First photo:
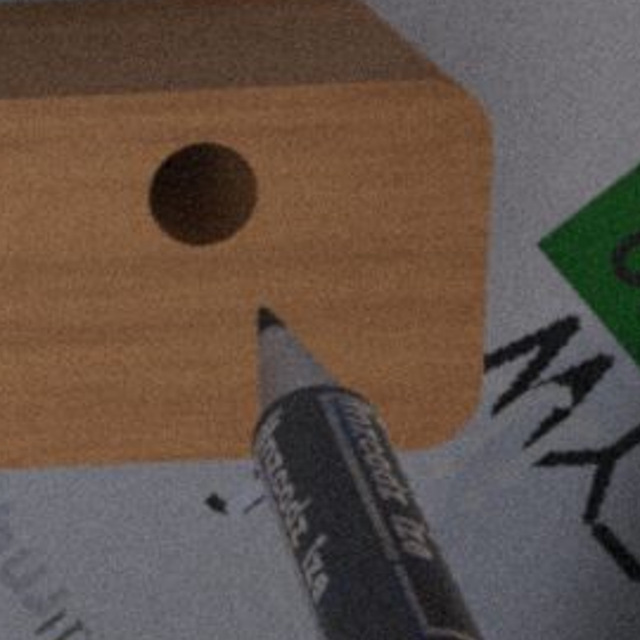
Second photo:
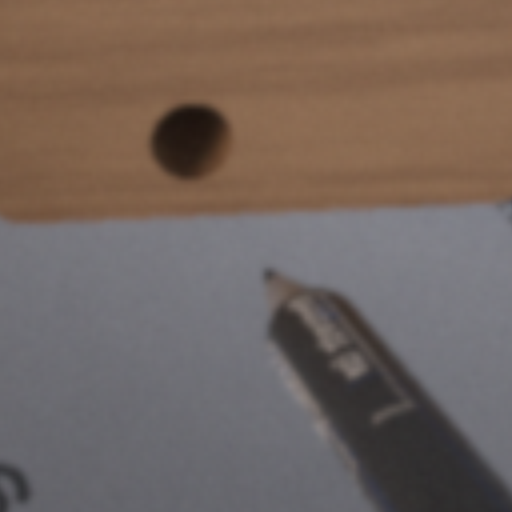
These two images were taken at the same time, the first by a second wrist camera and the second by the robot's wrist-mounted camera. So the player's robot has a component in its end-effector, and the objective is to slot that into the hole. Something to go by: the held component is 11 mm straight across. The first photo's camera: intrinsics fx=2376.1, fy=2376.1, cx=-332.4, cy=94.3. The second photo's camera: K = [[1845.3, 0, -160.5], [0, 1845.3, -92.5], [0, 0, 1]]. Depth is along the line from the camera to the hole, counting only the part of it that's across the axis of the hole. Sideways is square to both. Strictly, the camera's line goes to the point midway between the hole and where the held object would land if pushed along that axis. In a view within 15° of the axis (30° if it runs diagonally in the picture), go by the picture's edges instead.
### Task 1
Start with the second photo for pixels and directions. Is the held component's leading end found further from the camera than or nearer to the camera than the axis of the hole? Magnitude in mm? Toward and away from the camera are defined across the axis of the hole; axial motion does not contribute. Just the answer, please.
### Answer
Further, 2.2 mm
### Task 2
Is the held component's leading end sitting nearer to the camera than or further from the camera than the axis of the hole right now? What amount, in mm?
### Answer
Further, 2.2 mm
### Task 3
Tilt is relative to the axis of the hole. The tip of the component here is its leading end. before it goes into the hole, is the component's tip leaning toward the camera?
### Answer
no
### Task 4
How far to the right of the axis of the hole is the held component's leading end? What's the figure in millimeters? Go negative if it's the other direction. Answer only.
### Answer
1.8
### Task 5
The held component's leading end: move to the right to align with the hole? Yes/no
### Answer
No
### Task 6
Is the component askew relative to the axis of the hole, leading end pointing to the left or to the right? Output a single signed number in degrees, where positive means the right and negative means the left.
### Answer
-5
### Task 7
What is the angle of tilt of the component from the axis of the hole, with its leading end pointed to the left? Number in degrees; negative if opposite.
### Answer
5
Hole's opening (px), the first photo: [202, 194]
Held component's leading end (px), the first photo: [263, 311]
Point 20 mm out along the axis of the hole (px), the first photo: [245, 257]
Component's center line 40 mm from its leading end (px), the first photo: [369, 567]
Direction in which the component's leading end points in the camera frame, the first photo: [0.02, -0.41, 0.91]
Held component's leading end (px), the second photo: [267, 273]
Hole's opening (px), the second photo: [191, 141]
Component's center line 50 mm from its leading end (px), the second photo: [394, 439]
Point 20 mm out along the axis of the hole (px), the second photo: [218, 201]
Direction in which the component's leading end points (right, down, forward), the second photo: [-0.01, -0.12, 0.99]
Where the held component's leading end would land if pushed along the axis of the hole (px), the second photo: [209, 149]
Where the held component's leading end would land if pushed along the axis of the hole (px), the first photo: [179, 184]
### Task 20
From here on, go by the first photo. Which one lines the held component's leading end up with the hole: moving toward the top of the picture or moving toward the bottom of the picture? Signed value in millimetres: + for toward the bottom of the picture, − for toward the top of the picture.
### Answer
1.2
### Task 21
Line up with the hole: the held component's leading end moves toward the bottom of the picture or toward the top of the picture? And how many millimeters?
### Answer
Down, 1.2 mm
